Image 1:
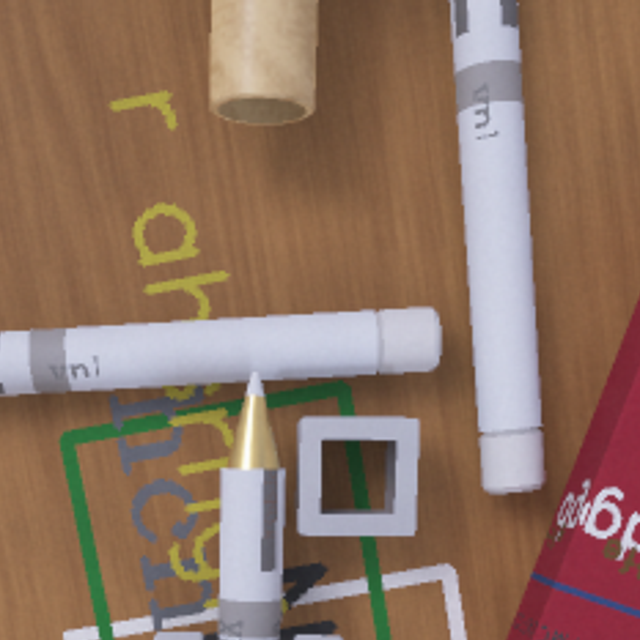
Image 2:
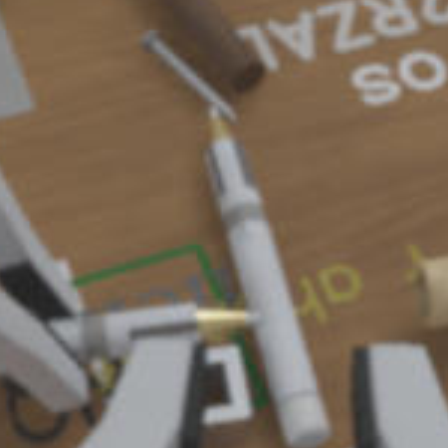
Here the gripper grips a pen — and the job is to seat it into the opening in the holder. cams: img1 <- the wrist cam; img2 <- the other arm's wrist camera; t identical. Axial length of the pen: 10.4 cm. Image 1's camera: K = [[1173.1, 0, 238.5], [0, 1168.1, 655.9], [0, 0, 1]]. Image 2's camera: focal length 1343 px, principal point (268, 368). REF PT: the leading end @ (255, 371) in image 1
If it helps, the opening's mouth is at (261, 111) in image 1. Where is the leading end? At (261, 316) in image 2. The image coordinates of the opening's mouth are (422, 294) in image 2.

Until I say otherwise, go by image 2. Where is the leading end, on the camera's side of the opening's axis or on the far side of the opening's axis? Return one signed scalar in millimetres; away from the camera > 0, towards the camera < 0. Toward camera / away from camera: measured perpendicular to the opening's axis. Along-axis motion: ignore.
0
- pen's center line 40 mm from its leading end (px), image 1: (249, 618)
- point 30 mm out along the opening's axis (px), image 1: (257, 312)
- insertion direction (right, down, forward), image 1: [0.02, -0.98, -0.17]
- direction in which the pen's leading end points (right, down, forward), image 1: [0.02, -0.98, -0.17]
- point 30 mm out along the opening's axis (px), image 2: (299, 310)
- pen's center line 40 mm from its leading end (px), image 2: (93, 338)
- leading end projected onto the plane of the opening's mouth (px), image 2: (422, 295)
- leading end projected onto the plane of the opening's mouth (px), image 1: (261, 112)
